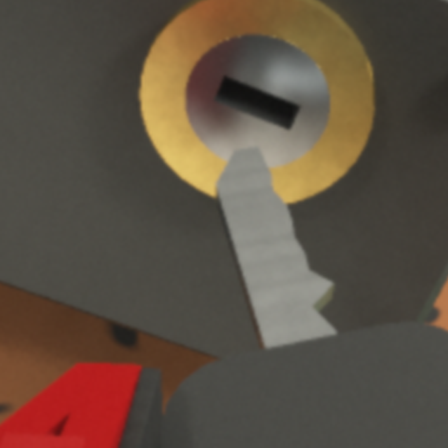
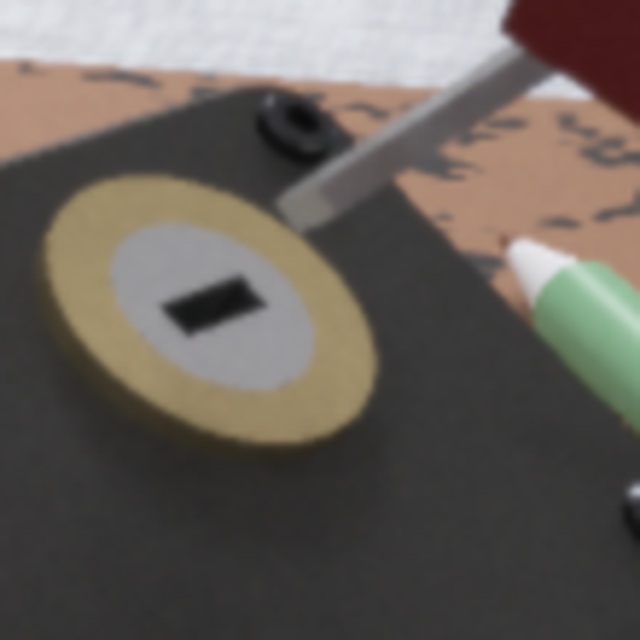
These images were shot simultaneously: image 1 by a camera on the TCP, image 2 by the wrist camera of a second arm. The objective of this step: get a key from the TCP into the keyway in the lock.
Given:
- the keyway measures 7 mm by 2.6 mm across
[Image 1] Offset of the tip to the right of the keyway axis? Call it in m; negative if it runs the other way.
-0.0002
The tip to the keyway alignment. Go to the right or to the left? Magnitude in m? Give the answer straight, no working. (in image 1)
0.0002 m right
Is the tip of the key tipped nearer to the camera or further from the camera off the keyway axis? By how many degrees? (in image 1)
21.2° nearer
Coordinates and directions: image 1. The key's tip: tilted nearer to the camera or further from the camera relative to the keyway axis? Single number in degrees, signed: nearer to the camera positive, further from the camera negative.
21.2
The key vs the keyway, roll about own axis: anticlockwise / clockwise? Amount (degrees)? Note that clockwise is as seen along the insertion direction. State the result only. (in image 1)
21.3° anticlockwise
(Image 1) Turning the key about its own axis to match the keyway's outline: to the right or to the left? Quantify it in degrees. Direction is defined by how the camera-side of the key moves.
21.3° right
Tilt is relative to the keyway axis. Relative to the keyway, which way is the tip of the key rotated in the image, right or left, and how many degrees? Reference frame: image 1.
Left, 21.8 degrees
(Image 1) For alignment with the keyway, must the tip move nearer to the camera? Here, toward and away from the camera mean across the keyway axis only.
Yes
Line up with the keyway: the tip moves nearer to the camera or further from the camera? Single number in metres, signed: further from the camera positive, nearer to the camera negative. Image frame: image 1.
-0.0009
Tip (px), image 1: [246, 156]
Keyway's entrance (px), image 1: [257, 103]
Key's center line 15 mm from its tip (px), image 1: [295, 308]
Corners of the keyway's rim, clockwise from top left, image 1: [224, 74], [301, 105], [290, 130], [213, 100]
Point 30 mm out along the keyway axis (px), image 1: [224, 290]
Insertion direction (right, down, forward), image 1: [0.01, -0.51, 0.86]
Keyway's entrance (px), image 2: [213, 306]
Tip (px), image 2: [289, 214]
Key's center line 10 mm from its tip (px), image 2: [441, 116]
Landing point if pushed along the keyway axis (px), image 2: [224, 318]
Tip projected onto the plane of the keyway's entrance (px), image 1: [253, 112]
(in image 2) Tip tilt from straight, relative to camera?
18.3° toward the camera.
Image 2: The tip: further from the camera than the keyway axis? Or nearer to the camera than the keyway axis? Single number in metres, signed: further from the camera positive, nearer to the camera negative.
-0.0004
